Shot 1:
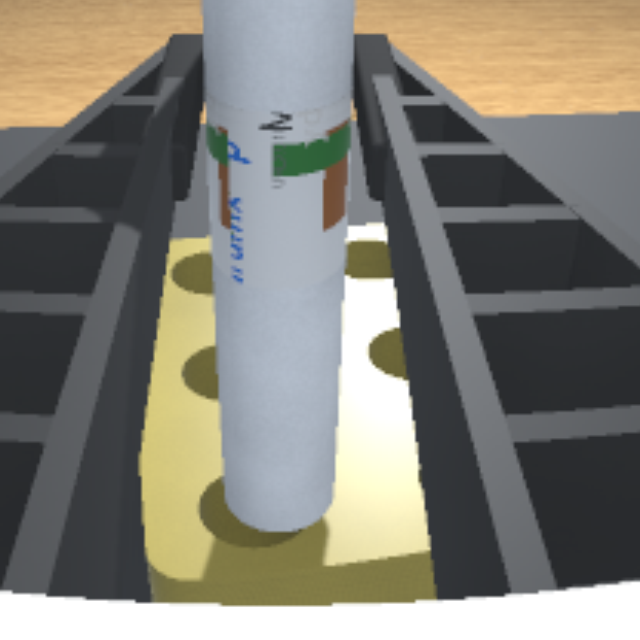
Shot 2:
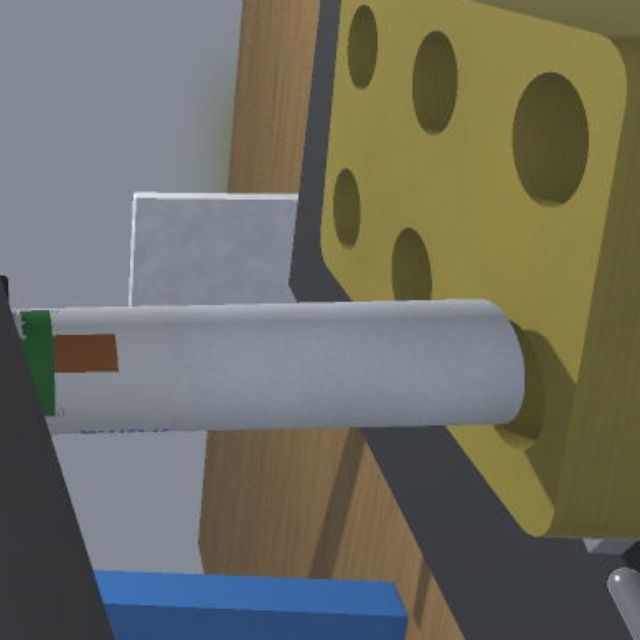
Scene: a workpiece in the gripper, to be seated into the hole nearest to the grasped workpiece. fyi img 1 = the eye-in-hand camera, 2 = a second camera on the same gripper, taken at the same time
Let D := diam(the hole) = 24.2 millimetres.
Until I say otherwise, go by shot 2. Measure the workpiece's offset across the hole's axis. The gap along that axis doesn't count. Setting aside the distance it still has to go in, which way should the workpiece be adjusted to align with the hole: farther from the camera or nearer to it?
Farther

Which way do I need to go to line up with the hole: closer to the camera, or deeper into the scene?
Deeper into the scene.

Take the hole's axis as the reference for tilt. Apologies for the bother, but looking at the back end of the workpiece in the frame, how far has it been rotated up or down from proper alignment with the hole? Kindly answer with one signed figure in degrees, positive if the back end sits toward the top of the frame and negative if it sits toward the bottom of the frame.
-3°

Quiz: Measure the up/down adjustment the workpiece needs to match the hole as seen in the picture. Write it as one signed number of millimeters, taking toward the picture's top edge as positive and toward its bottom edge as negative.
-4.1 mm

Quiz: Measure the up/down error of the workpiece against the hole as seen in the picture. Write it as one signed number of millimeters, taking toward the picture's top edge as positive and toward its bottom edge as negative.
+4.1 mm

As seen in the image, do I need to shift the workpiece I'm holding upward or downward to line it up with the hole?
downward

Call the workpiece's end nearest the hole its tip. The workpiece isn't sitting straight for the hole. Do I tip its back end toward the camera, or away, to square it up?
Away
